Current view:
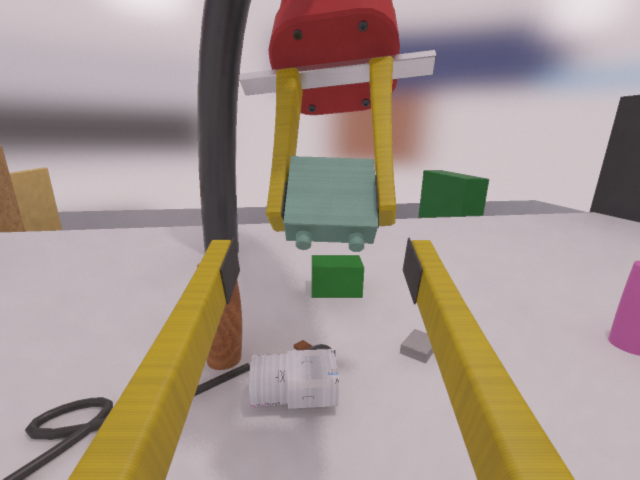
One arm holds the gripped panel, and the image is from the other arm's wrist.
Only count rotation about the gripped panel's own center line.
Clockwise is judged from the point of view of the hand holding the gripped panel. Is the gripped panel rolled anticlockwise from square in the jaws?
Yes
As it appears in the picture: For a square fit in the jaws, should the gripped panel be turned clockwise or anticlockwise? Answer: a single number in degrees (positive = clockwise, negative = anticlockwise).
-9
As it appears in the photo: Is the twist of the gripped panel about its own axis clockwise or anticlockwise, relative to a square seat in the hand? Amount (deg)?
9° clockwise
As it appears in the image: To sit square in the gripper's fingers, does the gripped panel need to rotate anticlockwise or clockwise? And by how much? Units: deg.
9° anticlockwise
